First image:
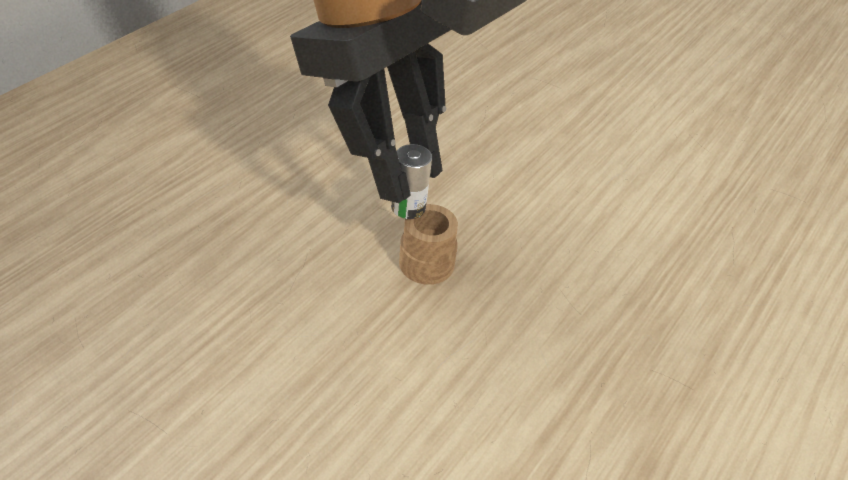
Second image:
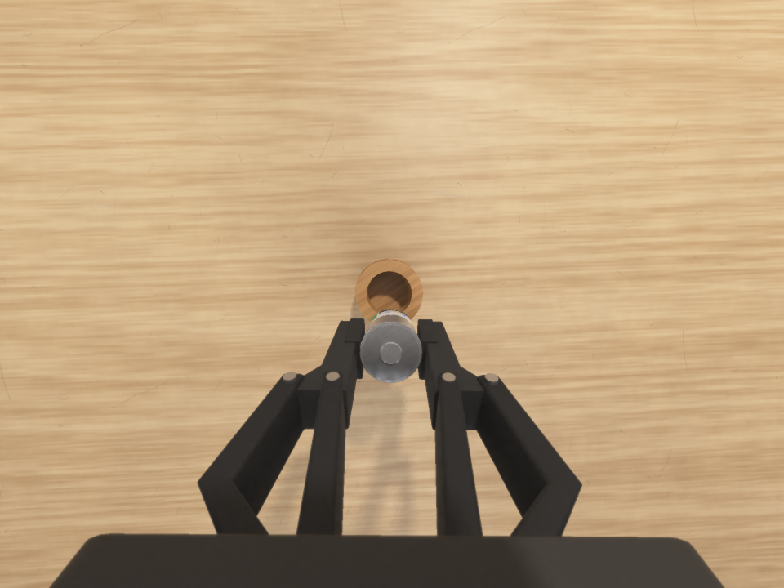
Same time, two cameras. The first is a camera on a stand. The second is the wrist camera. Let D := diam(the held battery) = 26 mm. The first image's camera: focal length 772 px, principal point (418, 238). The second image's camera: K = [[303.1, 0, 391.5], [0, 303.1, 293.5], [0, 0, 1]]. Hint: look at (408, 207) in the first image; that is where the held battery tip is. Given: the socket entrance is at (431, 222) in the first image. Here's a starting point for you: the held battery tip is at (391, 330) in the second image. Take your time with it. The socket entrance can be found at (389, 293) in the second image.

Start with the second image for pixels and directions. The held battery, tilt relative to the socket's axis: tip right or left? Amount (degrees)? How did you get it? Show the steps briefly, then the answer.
Tip at (391, 330)
50 mm back along its center line: (391, 352)
If it were straight, that would be at (394, 352)
The difference has a component of 3.7 px left
At about 2.4 px/mm, that's 3.7 / 2.4 = 1.5 mm
Its tail end leans asin(1.5 / 50) = 2° that way, so its tip points right
Answer: 2° right

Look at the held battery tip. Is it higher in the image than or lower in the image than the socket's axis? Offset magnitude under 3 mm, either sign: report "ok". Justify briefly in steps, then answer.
Tip at (391, 330), socket at (389, 293)
Gap along the axis ≈ 2.2 mm
Pushed straight in, it lands at (391, 330)
Its miss has a component of 36.3 px down in the image
Scale that way ≈ 1.7 px/mm
Offset = 36.3 / 1.7 = 21.4 mm
Answer: lower
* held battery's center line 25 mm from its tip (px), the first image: (411, 182)
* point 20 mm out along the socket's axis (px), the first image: (433, 203)
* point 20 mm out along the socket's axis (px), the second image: (390, 296)
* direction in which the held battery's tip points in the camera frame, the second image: [0.00, -0.06, 1.00]
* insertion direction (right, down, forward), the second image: [-0.03, -0.06, 1.00]
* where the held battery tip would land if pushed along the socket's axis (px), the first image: (408, 209)
